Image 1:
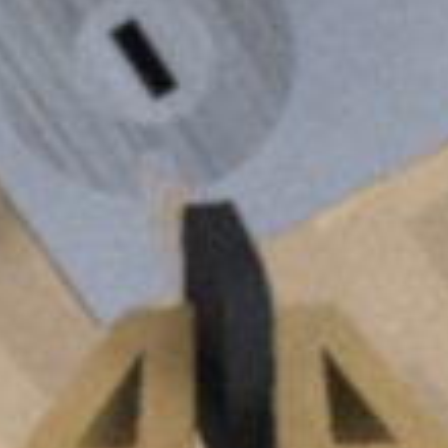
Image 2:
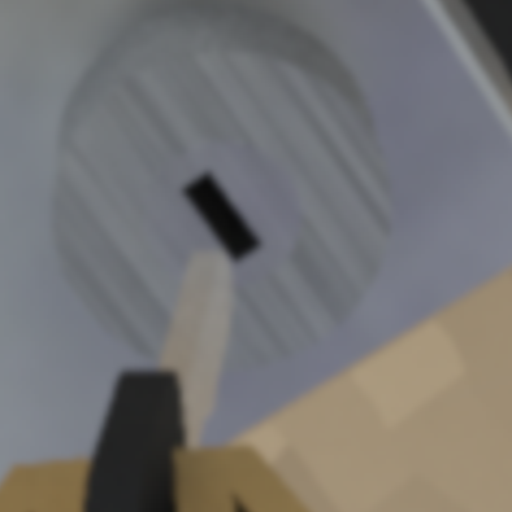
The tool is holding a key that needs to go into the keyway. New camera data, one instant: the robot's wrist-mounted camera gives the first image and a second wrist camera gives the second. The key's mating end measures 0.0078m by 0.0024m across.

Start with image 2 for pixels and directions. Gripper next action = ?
Tilt the key's rear end 10 degrees right and 3 degrees to the near side, pivoting on its tip. Roll it 30 degrees counterclockwise, as seen from its rear end. Move the key 1.0 mm right and 2.9 mm to the far side. Then push it straight in.
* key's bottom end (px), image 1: (152, 169)
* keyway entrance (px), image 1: (144, 59)
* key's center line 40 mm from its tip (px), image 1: (234, 368)
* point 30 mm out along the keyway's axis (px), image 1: (134, 187)
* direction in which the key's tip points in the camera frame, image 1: [-0.19, -0.40, 0.90]
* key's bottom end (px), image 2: (216, 279)
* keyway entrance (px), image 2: (222, 217)
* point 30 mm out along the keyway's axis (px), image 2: (240, 368)
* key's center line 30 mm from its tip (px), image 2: (160, 484)
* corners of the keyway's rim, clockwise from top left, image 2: (180, 189), (209, 169), (263, 245), (234, 263)
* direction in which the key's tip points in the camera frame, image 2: [0.15, -0.51, 0.85]
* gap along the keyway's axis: 19.9 mm
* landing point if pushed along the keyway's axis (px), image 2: (206, 186)
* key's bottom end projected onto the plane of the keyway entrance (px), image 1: (157, 87)
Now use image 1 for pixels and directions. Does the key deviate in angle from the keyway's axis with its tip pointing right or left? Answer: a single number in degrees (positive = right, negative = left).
-10
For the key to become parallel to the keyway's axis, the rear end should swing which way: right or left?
left
